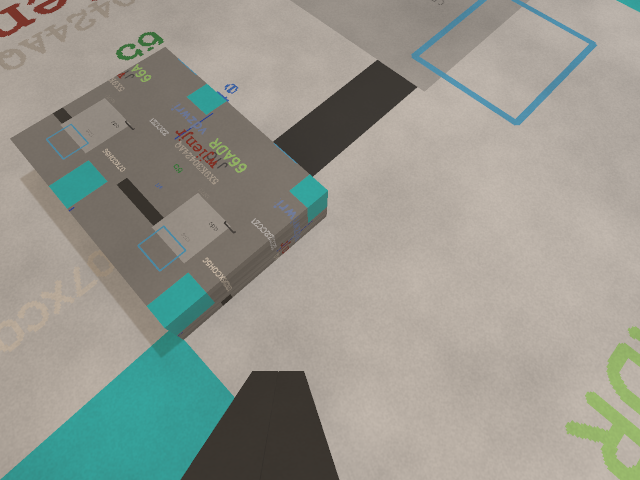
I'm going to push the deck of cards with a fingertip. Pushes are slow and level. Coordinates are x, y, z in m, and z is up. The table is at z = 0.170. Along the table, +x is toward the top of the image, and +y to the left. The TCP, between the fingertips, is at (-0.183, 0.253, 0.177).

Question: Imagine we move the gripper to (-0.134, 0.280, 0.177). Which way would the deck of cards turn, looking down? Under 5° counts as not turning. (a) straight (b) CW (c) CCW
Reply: a
